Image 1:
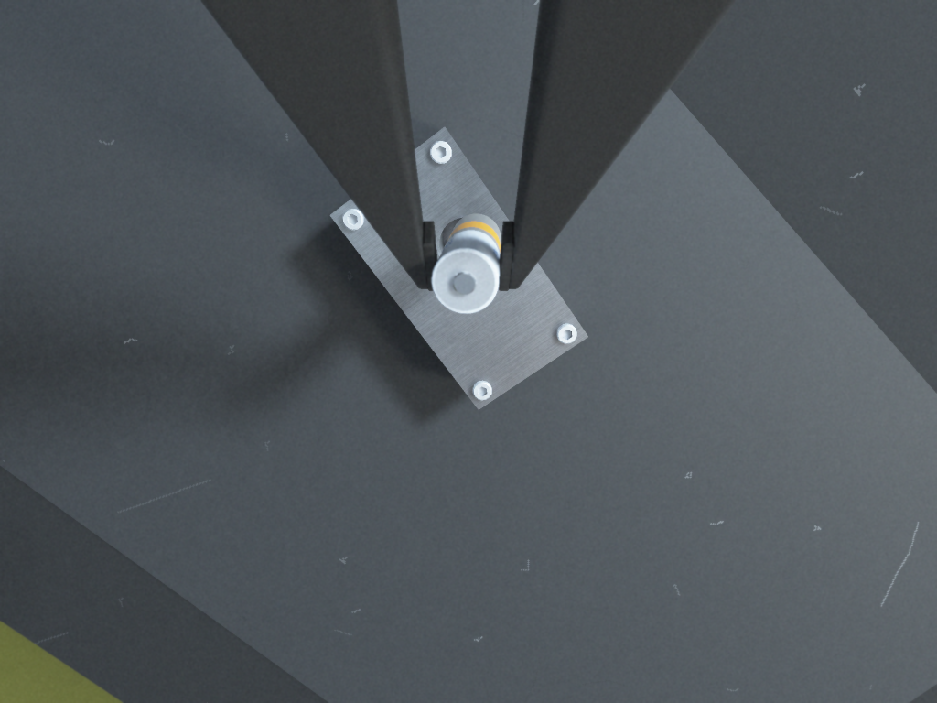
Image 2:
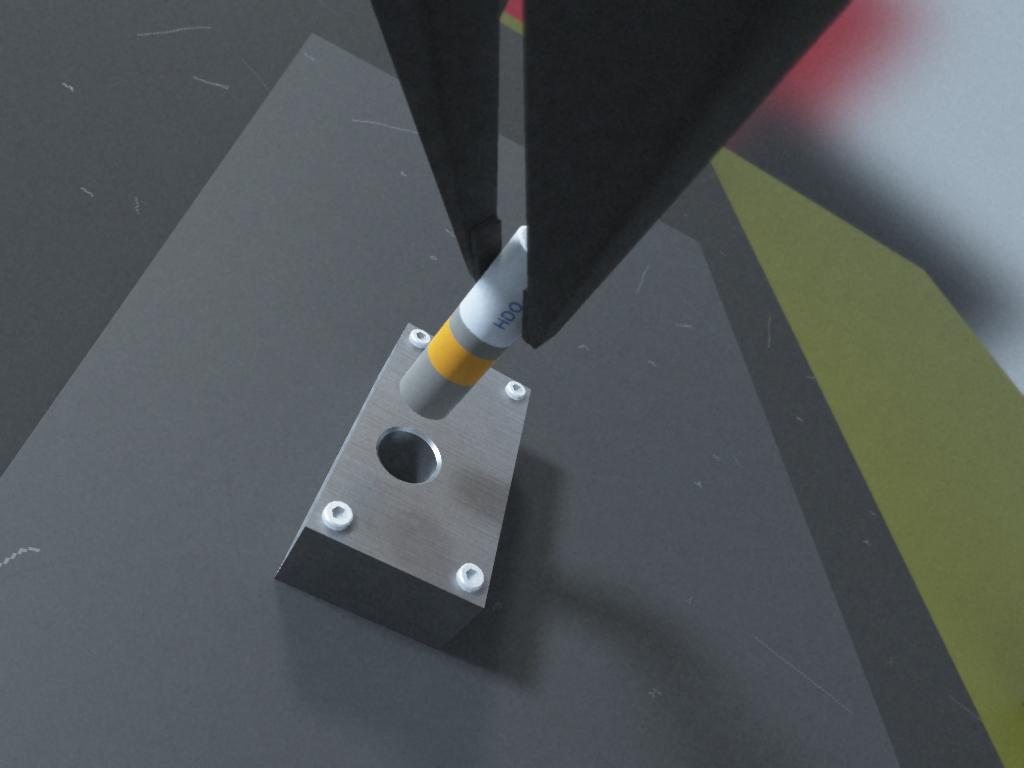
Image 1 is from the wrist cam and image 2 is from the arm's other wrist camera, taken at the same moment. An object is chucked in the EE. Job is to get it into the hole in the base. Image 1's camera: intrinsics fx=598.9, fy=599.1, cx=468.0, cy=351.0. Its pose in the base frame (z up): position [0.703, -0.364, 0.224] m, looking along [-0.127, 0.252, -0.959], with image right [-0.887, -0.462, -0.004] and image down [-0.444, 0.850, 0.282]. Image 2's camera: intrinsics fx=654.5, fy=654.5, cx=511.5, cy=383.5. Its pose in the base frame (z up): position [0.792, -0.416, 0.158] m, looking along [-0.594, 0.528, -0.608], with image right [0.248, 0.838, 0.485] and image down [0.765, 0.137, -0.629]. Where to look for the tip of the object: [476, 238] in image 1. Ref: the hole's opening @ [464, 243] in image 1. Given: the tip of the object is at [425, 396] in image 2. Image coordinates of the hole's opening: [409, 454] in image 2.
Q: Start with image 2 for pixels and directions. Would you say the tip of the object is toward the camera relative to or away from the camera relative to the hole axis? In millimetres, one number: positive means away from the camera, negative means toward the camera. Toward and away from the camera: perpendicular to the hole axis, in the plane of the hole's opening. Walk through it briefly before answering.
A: Tip at [425, 396], hole at [409, 454]
Gap along the axis ≈ 22.4 mm
Pushed straight in, it lands at [390, 448]
Its miss has a component of 5.6 px toward the camera
Scale that way ≈ 2.83 px/mm
Offset = 5.6 / 2.83 = 2.0 mm
=> -2.0
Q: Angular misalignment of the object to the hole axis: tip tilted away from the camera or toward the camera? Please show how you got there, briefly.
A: Tip at [425, 396]
30 mm back along its center line: [493, 315]
If it were straight, that would be at [481, 311]
The difference has a component of 3.7 px away from the camera
At about 2.56 px/mm, that's 3.7 / 2.56 = 1.4 mm
Its tail end leans asin(1.4 / 30) = 3° that way, so its tip points toward the camera
=> Toward
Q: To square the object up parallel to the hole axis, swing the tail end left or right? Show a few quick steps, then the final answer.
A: Tip at [425, 396]
30 mm back along its center line: [493, 315]
If it were straight, that would be at [481, 311]
The difference has a component of 12.3 px right
At about 4.62 px/mm, that's 12.3 / 4.62 = 2.7 mm
Its tail end leans asin(2.7 / 30) = 5° that way, so its tip points left
=> Left
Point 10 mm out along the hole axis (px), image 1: [464, 247]
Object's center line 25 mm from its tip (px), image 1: [471, 256]
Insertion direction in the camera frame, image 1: [0.00, -0.28, 0.96]
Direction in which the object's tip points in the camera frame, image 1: [0.06, -0.36, 0.93]
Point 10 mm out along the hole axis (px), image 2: [424, 432]
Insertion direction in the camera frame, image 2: [-0.49, 0.63, 0.61]
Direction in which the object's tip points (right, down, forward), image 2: [-0.57, 0.60, 0.56]
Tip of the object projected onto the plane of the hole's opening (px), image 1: [475, 231]
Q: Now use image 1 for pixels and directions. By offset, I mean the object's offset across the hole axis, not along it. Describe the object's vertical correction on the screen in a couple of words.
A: Move it down
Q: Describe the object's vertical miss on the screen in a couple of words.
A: Too far up
